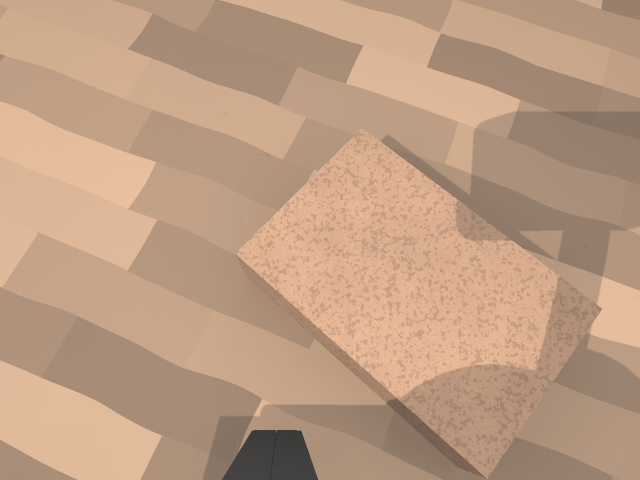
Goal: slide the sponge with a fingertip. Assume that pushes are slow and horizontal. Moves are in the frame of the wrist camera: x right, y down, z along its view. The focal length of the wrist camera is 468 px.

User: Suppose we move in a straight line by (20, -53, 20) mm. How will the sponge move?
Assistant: It slides, and turns clockwise by about 25° (seen from above).

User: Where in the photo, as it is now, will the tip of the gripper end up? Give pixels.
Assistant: (337, 264)

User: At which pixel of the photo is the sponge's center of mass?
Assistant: (408, 291)
